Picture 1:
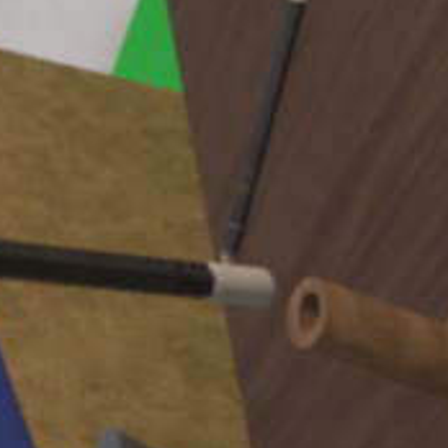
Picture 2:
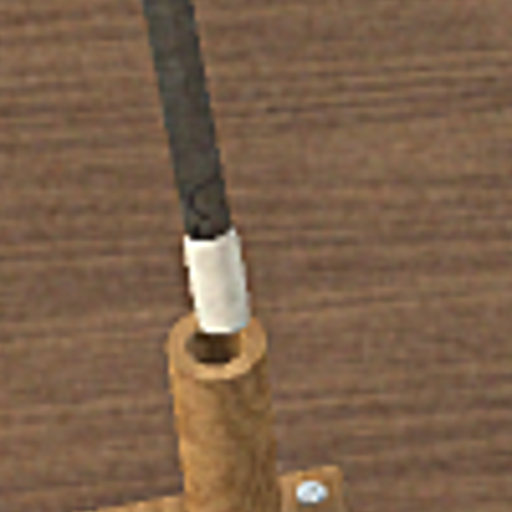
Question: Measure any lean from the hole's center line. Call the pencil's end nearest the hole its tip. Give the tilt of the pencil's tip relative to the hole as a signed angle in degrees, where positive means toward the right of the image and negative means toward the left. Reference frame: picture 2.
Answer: +4°
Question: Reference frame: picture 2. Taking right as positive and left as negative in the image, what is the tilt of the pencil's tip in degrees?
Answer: 4°
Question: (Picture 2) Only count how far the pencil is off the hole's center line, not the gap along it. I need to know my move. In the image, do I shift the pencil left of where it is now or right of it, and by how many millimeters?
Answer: Left of it, 1.6 mm
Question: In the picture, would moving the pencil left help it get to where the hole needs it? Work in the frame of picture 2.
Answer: Yes
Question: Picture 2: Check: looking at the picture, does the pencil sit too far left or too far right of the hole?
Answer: Too far right
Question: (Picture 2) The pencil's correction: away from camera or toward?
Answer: Away from the camera.
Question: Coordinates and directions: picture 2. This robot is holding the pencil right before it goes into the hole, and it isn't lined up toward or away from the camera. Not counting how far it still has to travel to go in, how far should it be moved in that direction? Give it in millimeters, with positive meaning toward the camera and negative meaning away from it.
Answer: -4.0 mm
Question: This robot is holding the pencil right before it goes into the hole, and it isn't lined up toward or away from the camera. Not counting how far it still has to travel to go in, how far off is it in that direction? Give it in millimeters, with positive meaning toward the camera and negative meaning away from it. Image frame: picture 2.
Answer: +4.0 mm
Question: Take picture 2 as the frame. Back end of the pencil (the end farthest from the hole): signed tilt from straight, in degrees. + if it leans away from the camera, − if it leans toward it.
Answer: 20°
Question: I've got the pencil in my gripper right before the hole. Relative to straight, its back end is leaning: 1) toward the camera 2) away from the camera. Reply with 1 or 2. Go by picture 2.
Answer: 2
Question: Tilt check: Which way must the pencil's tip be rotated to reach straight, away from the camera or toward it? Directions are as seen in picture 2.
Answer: The tip must be rotated 20° away from the camera.
